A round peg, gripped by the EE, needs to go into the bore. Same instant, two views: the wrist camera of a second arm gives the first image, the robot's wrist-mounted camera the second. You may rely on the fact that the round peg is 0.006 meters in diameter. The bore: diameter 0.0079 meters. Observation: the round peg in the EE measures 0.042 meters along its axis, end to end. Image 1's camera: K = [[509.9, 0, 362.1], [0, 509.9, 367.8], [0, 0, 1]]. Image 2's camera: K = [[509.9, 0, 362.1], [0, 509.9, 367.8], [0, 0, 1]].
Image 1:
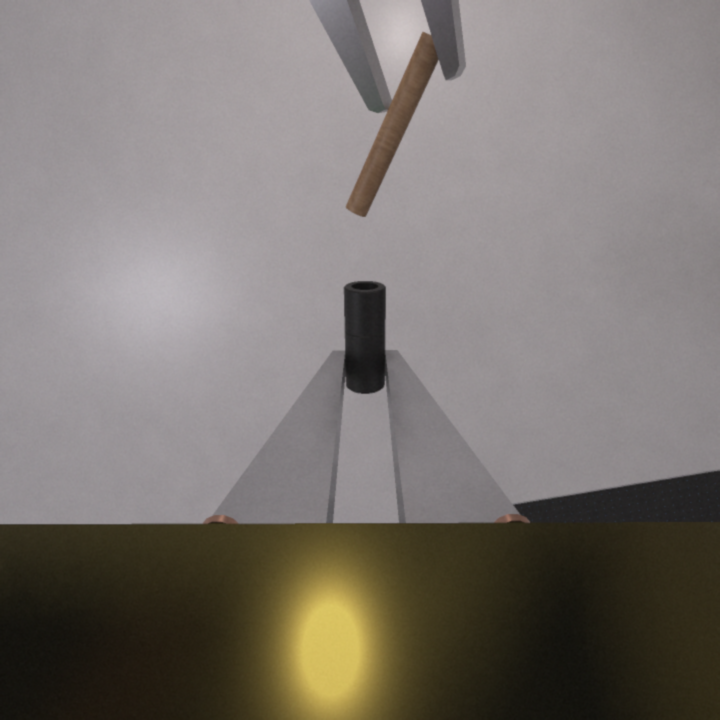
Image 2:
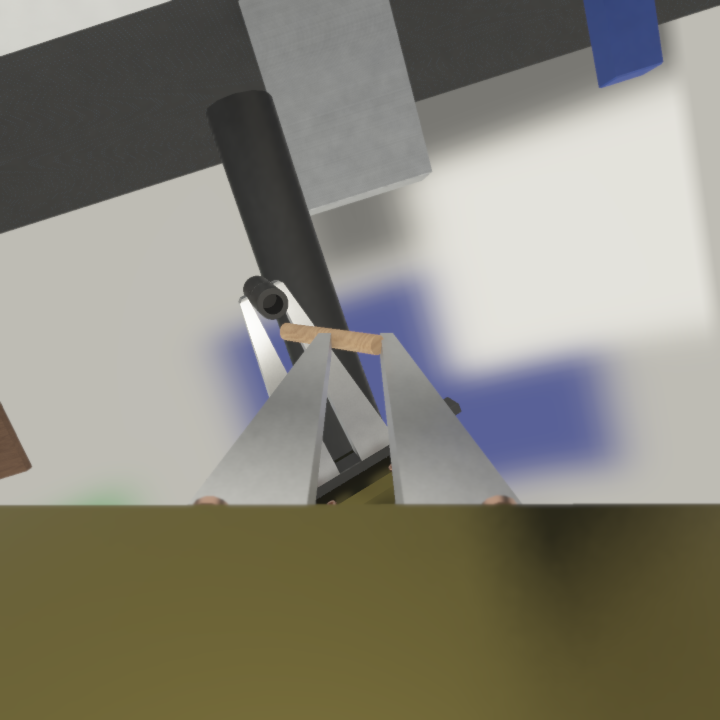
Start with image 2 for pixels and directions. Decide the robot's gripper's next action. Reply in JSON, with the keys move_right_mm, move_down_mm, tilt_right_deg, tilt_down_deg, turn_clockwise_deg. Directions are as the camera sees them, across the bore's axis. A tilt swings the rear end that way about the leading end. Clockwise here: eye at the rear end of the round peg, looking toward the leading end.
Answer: {"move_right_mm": 0.3, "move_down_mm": -5.2, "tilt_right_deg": -25, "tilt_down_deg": 5, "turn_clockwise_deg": 0}
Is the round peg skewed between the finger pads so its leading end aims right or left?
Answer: Left
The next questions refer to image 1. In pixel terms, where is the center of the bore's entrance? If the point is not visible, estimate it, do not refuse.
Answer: (364, 286)
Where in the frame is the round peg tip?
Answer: (355, 211)
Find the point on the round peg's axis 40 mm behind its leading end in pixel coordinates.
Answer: (429, 48)
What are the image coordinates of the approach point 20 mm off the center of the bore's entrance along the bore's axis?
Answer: (364, 214)
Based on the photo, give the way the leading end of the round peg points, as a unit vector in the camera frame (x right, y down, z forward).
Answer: [-0.42, 0.78, 0.46]
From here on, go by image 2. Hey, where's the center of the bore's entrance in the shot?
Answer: (273, 304)
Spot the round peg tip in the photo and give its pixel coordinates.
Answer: (286, 331)
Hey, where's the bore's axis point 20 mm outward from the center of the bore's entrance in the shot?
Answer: (285, 315)
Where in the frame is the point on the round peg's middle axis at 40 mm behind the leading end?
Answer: (372, 344)
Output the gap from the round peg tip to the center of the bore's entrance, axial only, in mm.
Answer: 21 mm
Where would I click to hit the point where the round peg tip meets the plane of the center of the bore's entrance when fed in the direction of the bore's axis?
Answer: (273, 317)
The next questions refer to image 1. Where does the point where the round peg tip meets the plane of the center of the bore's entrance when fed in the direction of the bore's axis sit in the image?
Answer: (356, 290)
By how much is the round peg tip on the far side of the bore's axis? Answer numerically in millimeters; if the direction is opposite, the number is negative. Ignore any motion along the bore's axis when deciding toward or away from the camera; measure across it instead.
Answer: -5
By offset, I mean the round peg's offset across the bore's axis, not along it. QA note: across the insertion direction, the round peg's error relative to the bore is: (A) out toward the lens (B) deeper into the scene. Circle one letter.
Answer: A
